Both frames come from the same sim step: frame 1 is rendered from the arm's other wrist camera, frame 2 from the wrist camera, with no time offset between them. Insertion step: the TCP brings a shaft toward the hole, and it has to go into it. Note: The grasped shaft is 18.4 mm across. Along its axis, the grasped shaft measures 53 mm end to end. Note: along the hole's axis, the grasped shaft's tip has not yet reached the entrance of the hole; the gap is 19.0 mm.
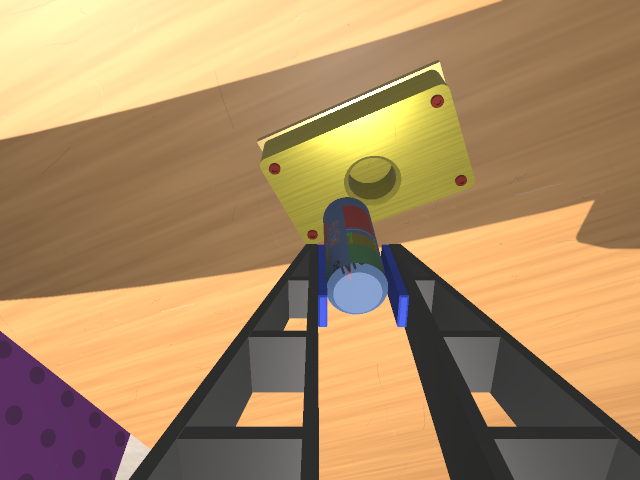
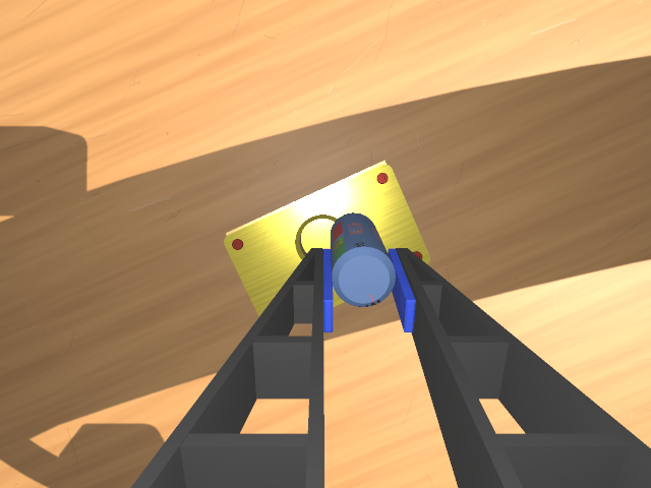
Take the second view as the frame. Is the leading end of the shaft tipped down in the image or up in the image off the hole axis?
Up
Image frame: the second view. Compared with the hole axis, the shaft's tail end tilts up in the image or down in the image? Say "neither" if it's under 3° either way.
Down
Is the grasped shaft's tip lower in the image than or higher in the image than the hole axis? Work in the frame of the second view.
Higher
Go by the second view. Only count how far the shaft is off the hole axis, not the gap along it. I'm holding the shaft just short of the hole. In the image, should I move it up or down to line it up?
down
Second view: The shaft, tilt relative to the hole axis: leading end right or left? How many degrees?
Right, 0.4°
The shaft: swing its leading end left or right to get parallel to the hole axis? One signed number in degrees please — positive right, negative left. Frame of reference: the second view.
-0.4
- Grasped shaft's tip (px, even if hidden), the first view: (346, 216)
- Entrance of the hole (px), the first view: (372, 181)
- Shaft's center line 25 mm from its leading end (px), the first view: (350, 247)
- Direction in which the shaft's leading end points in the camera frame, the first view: [-0.01, -0.47, 0.88]
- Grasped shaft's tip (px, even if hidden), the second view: (353, 234)
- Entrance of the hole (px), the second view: (322, 242)
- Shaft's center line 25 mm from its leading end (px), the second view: (357, 252)
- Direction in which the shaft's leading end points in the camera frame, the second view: [0.01, -0.26, 0.96]
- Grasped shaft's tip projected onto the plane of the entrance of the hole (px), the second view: (350, 230)
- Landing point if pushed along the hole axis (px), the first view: (344, 191)
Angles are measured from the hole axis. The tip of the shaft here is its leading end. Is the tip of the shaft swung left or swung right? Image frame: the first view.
It's swung left.
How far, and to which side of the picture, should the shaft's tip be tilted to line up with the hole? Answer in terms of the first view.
2.0° to the right
